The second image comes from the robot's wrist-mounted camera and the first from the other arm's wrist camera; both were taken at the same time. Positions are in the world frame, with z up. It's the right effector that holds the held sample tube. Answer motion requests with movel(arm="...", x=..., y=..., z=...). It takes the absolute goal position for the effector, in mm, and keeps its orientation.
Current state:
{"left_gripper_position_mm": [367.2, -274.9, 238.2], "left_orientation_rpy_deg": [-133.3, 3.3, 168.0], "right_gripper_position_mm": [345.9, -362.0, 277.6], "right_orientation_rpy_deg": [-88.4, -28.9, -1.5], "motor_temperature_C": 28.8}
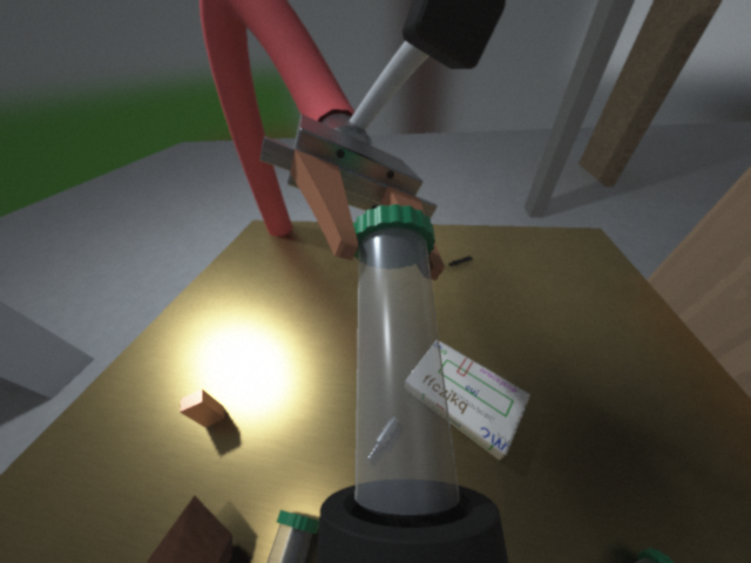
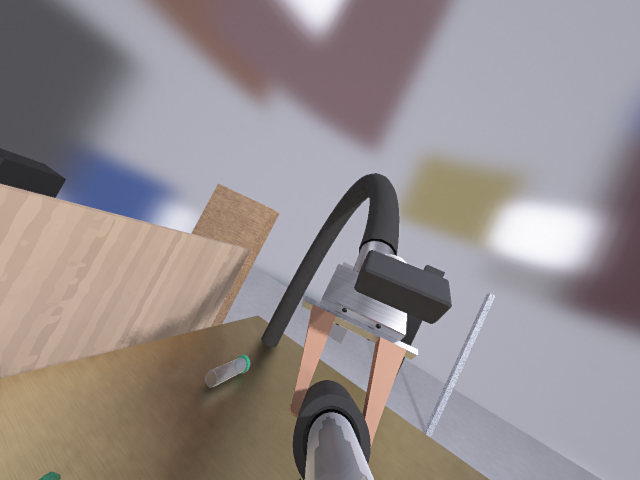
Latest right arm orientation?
[-88.4, -28.9, -1.5]
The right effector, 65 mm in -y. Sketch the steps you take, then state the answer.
Now at [345.9, -362.0, 277.6]
Move by [0.0, -65.0, 0.0]
x: 345.9 + 0.0 = 345.9
y: -362.0 - 65.0 = -427.0
z: 277.6 + 0.0 = 277.6
Final answer: movel(arm="right", x=345.9, y=-427.0, z=277.6)
